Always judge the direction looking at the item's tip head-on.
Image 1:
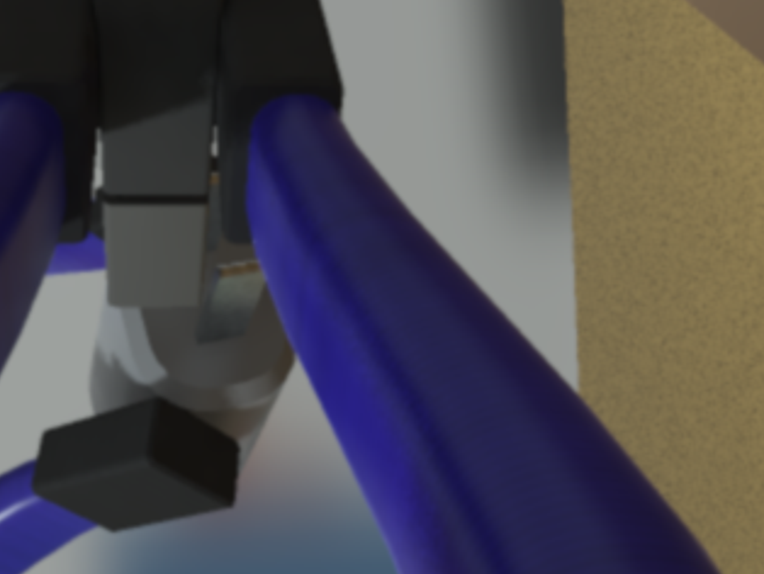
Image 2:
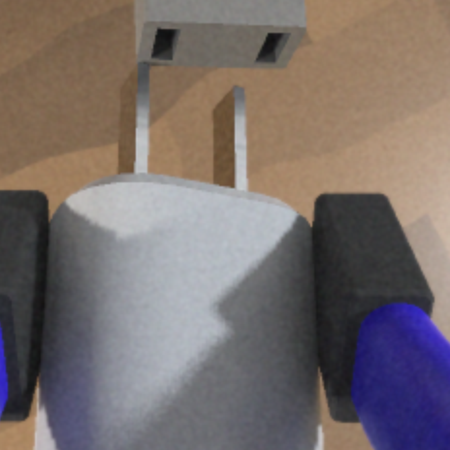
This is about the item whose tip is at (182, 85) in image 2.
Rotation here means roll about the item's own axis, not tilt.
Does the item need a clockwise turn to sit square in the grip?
yes
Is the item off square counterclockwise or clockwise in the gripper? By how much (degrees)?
22.8° counterclockwise
